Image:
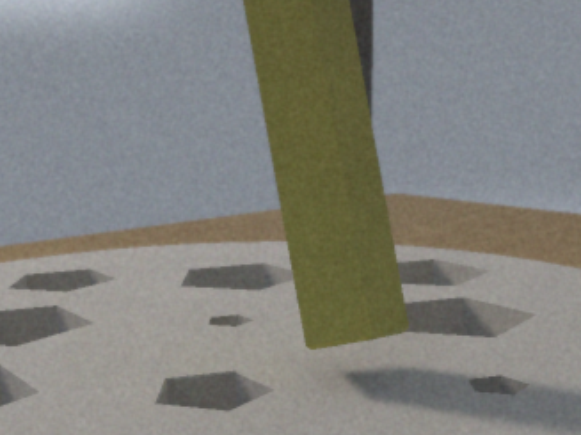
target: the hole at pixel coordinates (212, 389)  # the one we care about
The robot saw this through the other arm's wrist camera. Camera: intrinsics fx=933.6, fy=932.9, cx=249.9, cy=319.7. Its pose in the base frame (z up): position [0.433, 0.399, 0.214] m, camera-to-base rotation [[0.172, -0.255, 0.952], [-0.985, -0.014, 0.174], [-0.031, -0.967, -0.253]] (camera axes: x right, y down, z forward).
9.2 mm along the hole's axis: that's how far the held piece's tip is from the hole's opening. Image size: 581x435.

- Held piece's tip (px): x=353, y=341
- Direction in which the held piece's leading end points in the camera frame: [0.18, 0.98, -0.02]
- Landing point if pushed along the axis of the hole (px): x=353, y=375
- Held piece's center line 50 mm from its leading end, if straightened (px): x=352, y=146
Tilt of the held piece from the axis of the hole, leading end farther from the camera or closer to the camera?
Closer
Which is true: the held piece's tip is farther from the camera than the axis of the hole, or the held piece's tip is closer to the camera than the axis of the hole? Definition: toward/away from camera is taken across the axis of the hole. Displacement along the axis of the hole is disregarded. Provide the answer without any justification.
Farther
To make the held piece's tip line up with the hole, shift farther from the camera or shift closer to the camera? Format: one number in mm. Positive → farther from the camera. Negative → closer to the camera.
-8.8
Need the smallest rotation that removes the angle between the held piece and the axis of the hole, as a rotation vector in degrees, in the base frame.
[11, -14, 0]
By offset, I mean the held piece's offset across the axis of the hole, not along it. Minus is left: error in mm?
36.2 mm
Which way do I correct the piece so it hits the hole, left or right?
left
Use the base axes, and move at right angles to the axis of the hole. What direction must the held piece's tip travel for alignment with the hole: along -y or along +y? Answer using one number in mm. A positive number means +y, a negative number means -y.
+34.5
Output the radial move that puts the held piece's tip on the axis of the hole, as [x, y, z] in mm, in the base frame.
[-14.0, 34.5, 0.0]
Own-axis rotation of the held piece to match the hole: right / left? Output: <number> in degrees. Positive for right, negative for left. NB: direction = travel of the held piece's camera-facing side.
+1
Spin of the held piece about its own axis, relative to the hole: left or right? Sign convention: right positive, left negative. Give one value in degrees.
-1
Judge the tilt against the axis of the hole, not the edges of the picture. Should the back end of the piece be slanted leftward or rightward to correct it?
It should be slanted rightward.
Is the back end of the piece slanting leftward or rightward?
It slants leftward.
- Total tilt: 18°
